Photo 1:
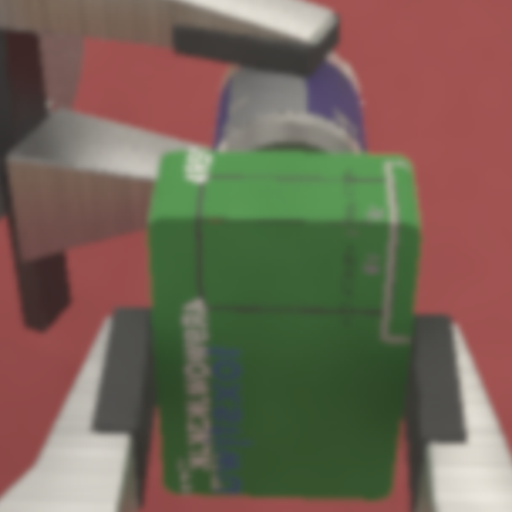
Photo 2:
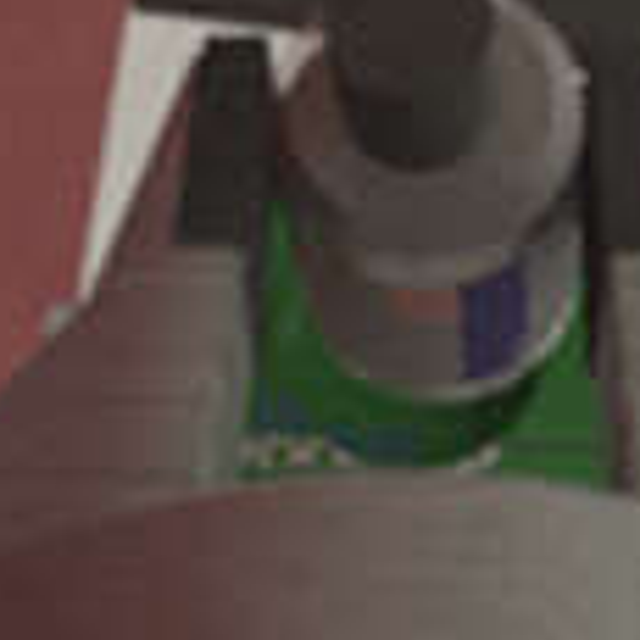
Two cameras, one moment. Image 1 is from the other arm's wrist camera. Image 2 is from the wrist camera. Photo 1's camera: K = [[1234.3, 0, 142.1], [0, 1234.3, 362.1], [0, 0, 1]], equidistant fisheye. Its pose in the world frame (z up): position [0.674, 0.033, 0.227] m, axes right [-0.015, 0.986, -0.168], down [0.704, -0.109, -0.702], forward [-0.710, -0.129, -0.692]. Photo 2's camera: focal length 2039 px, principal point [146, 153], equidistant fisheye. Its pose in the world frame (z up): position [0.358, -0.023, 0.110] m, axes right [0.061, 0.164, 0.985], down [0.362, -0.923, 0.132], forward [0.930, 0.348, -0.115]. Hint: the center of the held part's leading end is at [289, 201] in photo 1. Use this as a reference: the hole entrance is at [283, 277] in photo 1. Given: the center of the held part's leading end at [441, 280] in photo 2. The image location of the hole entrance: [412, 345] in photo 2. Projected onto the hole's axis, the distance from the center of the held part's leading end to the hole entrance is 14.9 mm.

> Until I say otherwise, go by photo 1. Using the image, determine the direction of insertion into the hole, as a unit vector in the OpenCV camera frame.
[-0.10, 0.66, -0.75]
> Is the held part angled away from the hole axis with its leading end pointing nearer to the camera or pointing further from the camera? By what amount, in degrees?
Nearer, 3.3°
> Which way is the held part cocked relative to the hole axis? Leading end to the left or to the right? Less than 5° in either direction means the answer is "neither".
neither
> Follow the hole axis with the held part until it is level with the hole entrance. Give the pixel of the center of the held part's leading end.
[288, 262]
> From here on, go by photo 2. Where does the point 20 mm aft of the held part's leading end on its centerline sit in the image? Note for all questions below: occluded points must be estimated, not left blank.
[430, 185]
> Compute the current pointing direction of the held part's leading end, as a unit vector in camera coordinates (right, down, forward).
[0.18, 0.44, 0.88]
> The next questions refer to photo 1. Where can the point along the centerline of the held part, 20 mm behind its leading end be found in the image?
[289, 138]
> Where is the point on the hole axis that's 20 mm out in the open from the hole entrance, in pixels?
[285, 196]
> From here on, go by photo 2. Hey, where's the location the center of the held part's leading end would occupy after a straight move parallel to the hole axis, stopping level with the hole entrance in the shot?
[439, 339]
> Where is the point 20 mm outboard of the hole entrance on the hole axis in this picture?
[413, 264]
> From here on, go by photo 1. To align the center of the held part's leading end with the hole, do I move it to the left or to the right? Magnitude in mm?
Left, 0.6 mm
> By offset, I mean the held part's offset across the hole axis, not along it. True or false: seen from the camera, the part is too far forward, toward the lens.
True
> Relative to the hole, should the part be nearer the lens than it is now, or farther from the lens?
Farther
